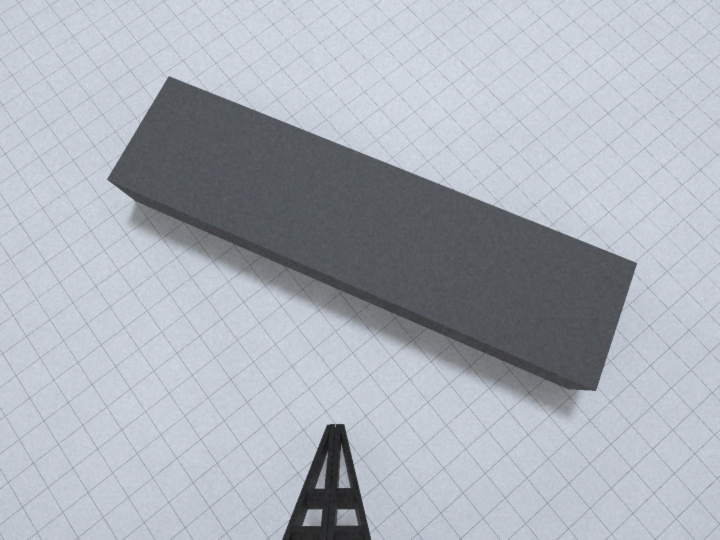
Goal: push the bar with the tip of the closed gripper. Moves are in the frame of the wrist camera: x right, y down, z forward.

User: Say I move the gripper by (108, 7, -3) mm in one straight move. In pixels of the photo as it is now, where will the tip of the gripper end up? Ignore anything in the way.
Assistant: (684, 458)

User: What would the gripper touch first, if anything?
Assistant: Nothing
